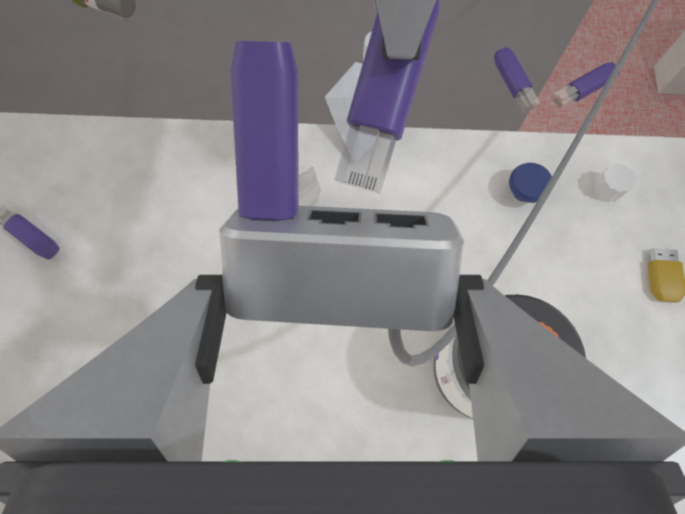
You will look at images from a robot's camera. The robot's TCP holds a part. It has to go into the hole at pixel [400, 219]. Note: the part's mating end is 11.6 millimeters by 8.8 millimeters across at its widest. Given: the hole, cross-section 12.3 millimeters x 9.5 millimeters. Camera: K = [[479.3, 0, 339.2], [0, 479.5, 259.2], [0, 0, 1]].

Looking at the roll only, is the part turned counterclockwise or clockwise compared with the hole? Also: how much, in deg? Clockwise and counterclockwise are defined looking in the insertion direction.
clockwise, 14°

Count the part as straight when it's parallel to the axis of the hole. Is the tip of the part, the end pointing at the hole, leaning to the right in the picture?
No

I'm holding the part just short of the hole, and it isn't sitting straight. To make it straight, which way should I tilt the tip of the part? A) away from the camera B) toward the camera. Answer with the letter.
A

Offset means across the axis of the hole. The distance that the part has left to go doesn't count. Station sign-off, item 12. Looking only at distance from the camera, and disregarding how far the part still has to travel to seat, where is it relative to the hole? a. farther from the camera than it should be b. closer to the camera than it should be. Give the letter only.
a
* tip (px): (357, 187)
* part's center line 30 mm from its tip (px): (390, 75)
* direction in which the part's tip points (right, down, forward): [-0.28, 0.96, 0.09]
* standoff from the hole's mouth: 5 mm
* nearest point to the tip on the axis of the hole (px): (402, 199)
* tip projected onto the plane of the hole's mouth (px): (356, 206)
